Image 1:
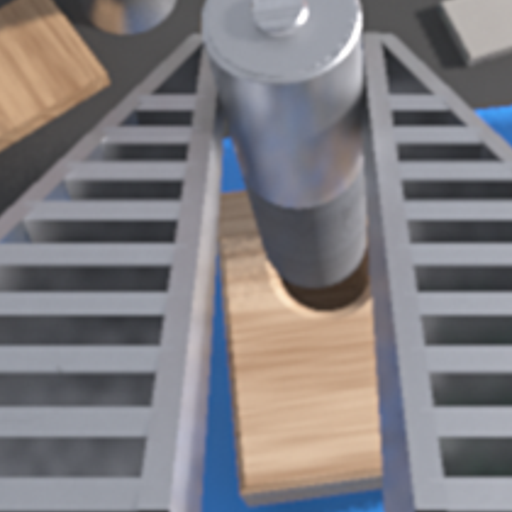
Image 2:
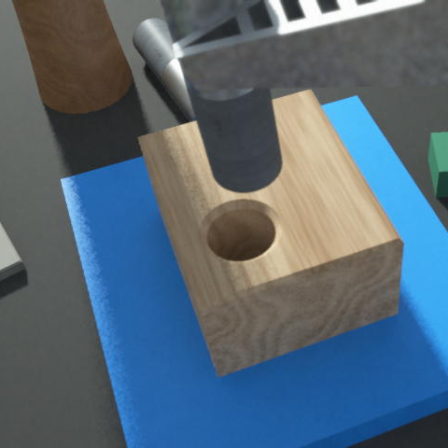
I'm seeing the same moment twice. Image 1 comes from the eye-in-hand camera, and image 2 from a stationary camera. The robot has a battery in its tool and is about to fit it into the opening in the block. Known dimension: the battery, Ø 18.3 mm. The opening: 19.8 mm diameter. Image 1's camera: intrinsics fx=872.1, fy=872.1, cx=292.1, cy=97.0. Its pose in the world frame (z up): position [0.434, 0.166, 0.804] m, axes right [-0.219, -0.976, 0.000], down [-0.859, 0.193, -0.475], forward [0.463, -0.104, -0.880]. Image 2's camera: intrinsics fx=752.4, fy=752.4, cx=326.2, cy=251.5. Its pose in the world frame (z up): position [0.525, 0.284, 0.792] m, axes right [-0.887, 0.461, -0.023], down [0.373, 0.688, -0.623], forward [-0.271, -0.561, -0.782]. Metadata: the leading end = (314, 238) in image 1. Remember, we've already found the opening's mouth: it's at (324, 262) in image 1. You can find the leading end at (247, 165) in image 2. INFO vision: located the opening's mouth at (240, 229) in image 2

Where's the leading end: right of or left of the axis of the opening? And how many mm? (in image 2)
right, 5 mm

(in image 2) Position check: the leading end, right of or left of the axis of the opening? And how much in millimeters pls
right, 5 mm

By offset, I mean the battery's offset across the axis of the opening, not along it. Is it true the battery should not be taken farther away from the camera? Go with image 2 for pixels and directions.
No

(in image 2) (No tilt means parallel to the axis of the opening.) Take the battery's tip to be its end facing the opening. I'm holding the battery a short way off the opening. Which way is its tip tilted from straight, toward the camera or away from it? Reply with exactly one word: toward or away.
away
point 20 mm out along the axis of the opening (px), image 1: (328, 229)
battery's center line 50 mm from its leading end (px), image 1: (290, 86)
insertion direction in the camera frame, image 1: [0.00, 0.47, 0.88]
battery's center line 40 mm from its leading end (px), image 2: (218, 44)
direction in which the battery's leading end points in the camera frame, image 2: [0.06, 0.54, 0.84]
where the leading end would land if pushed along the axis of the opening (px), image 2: (257, 233)
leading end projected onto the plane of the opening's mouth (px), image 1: (311, 282)

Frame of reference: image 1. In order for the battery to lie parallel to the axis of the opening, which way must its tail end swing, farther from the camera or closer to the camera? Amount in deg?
closer, 3°
